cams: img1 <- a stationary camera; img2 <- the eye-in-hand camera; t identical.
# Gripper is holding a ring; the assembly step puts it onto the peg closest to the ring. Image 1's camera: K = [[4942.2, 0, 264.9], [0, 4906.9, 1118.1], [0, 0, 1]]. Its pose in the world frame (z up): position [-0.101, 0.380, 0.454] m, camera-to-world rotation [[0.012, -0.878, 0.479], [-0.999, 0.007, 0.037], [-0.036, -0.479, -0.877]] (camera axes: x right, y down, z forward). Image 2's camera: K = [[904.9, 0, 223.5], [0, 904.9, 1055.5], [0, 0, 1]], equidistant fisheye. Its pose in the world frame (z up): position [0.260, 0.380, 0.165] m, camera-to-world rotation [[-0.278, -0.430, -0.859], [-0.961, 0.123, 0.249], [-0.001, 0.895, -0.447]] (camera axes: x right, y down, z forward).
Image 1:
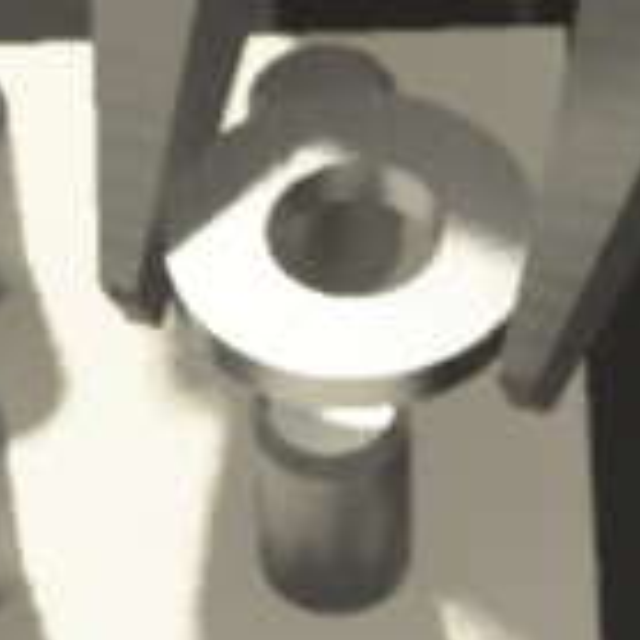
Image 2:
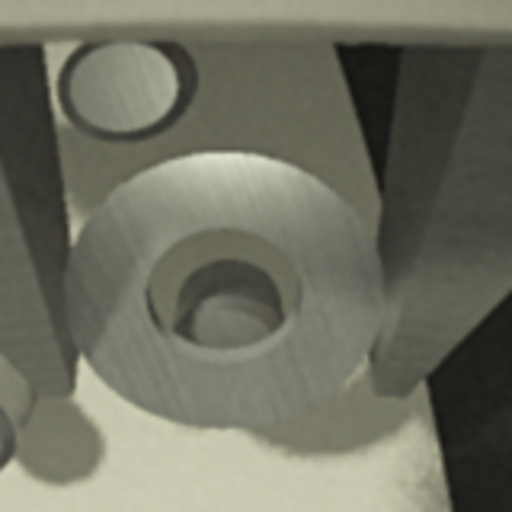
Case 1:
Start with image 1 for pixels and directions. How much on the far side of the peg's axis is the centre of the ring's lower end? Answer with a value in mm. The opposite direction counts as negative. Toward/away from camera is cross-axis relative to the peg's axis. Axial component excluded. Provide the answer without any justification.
12.1

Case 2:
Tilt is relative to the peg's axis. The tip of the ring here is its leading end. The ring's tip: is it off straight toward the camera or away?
Toward, by 2°.

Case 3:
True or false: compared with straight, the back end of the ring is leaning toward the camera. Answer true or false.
false

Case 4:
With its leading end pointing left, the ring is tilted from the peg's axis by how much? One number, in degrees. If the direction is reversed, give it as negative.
0
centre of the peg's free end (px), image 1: (329, 404)
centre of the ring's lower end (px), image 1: (354, 268)
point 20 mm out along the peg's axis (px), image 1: (325, 286)
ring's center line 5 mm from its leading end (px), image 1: (353, 237)
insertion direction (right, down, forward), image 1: [0.04, 0.48, 0.88]
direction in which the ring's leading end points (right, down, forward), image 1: [0.03, 0.51, 0.86]
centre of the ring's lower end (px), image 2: (224, 286)
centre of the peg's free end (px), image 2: (230, 351)
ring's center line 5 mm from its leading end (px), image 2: (223, 294)
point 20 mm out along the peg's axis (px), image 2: (230, 399)
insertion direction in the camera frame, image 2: [0.00, -0.89, 0.45]
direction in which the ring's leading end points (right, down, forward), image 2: [0.00, -0.88, 0.48]
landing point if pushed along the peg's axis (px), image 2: (224, 273)
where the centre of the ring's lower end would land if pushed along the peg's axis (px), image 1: (355, 312)
